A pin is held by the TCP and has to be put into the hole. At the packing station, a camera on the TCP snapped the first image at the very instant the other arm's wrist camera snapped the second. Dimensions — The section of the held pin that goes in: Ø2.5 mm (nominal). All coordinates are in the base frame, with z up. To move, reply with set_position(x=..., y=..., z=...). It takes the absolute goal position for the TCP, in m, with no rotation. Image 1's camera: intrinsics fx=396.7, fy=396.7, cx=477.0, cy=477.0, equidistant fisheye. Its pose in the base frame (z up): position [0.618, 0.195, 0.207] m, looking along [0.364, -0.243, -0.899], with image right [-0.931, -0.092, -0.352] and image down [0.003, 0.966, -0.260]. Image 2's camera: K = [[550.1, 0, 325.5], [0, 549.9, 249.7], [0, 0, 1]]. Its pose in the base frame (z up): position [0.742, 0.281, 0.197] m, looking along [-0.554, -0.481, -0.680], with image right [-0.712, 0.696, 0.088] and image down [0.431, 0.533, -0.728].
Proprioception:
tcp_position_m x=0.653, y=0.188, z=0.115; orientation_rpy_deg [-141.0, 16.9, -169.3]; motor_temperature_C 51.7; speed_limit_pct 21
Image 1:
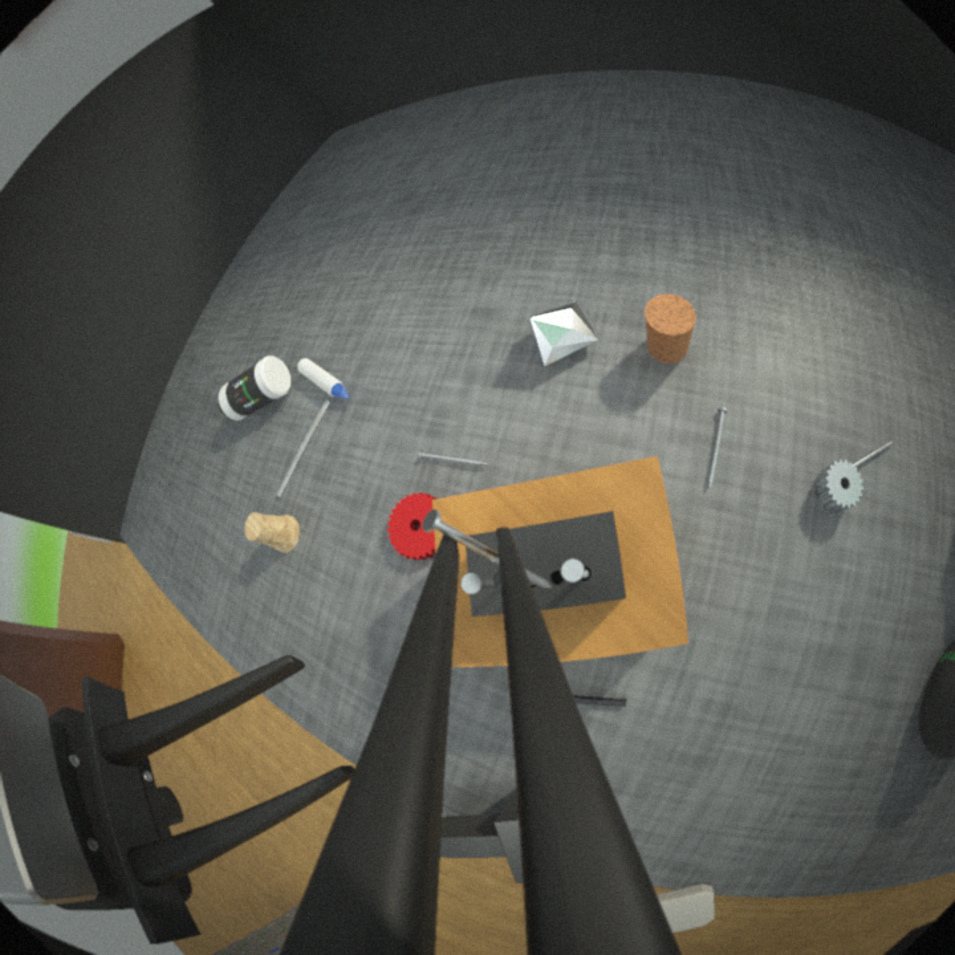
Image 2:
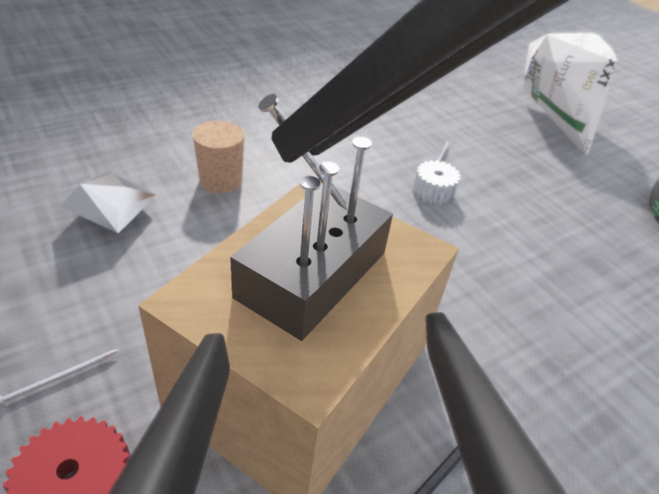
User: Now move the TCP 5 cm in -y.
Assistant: set_position(x=0.653, y=0.138, z=0.115)
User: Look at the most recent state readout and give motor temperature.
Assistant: 51.7 C
